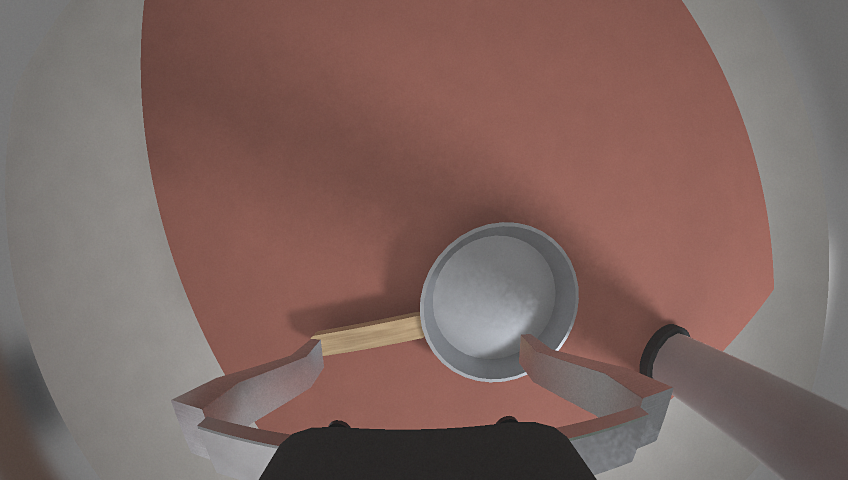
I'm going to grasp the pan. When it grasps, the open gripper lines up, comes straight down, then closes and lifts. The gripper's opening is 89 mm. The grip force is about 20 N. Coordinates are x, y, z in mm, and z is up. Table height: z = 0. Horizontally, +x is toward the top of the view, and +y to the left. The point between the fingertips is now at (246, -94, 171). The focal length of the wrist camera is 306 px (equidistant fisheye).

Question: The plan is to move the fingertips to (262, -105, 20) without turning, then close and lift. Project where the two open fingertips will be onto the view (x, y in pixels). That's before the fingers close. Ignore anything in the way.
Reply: (382, 270) and (480, 267)

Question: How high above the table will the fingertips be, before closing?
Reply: 20 mm

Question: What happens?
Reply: It swings in the fingers, since they grip too far from its center of mass.

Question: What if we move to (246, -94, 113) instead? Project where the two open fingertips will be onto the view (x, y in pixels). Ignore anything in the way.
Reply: (349, 317) and (491, 313)

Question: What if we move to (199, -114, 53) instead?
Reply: (390, 348) and (494, 344)

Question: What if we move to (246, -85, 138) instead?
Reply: (324, 329) and (486, 327)

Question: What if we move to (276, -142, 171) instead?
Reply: (429, 289) and (613, 278)

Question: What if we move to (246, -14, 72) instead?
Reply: (266, 297) and (372, 299)

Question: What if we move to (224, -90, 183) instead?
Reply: (311, 407) and (514, 404)

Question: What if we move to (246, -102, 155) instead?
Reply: (346, 342) and (524, 336)

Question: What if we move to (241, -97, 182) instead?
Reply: (322, 374) and (532, 368)
